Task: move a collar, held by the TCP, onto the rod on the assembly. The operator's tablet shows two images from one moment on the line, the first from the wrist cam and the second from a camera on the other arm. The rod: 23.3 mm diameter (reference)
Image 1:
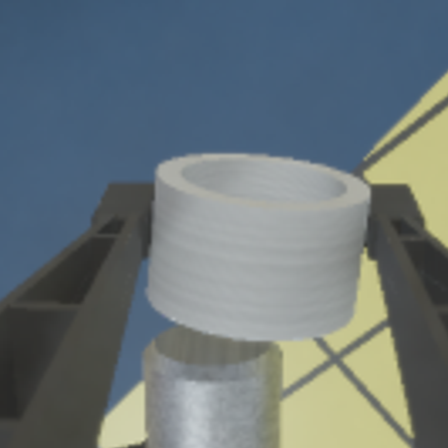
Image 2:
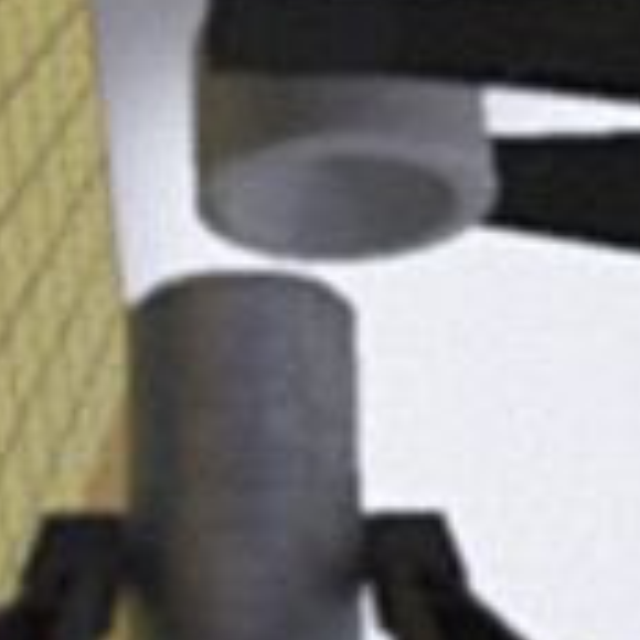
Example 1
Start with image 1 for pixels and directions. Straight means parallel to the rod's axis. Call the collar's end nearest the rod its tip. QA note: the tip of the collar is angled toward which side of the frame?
Left

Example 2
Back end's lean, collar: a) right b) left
a

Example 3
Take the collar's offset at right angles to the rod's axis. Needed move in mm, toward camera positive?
-10.9 mm

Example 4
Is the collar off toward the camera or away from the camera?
toward the camera
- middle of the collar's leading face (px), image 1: [250, 301]
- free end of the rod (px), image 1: [212, 342]
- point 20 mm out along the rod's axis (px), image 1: [212, 228]
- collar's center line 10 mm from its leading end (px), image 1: [257, 239]
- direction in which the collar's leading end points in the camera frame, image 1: [-0.09, 0.97, 0.22]
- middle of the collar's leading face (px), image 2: [343, 207]
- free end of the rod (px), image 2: [241, 295]
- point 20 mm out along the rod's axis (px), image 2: [240, 110]
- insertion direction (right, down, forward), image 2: [0.00, 0.98, -0.21]
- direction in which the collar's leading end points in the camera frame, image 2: [0.01, 0.95, -0.30]
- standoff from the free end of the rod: 11.6 mm
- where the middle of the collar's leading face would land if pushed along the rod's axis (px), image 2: [346, 312]
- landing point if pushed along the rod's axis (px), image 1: [250, 369]

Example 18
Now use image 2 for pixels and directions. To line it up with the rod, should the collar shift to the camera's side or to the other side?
the camera's side

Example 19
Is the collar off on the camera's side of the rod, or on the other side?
the other side

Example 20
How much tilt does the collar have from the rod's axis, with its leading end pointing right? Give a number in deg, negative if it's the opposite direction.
1
